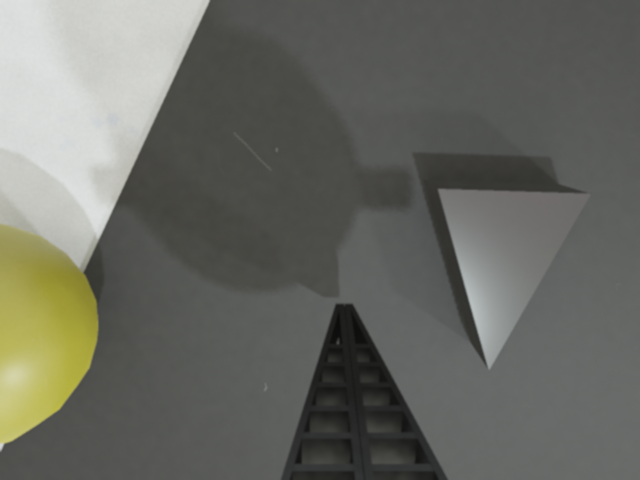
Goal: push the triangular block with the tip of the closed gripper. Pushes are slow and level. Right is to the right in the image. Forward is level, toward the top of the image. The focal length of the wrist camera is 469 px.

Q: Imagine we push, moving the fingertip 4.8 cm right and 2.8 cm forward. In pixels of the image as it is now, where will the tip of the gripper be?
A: [488, 237]

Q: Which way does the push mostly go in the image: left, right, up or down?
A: right

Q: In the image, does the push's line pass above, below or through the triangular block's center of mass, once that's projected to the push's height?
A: Above it

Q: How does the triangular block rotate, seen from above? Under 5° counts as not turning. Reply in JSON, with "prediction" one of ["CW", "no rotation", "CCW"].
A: {"prediction": "CW"}
